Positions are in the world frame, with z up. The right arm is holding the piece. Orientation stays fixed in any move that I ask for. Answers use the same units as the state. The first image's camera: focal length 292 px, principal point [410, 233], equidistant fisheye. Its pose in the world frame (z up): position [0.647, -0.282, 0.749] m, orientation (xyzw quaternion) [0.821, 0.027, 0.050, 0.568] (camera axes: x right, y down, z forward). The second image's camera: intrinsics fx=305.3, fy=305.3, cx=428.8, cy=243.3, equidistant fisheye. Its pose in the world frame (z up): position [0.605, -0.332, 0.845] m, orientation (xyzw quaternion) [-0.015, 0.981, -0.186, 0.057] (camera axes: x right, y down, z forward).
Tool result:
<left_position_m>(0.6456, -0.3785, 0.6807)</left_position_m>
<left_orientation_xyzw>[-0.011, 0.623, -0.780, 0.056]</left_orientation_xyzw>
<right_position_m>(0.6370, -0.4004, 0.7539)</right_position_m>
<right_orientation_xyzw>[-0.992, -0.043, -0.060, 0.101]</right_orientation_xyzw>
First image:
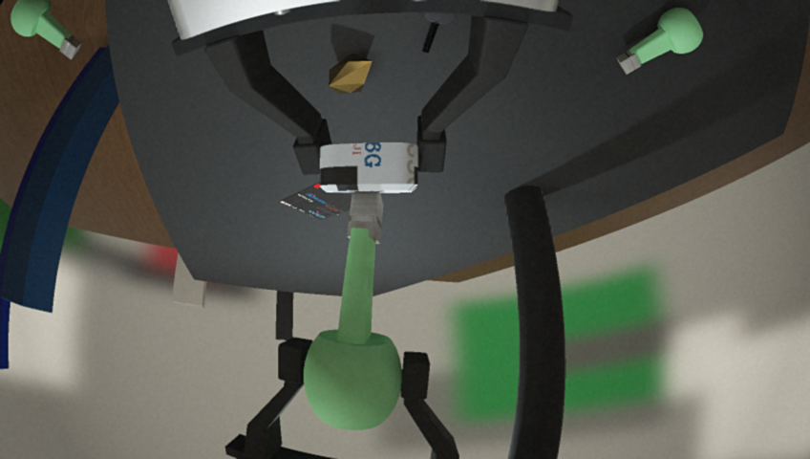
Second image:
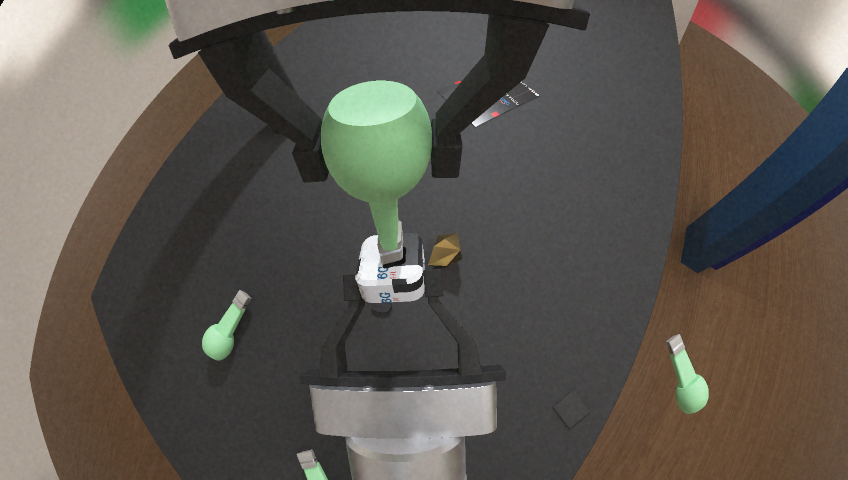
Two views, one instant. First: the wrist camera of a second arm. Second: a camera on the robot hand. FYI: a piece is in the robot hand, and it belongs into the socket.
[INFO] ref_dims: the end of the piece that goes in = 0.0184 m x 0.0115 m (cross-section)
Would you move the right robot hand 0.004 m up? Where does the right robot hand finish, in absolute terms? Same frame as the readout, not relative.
(0.6370, -0.4004, 0.7579)
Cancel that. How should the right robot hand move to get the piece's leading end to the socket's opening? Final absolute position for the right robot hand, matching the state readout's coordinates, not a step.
(0.6357, -0.3977, 0.7528)
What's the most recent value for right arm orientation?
[-0.992, -0.043, -0.060, 0.101]
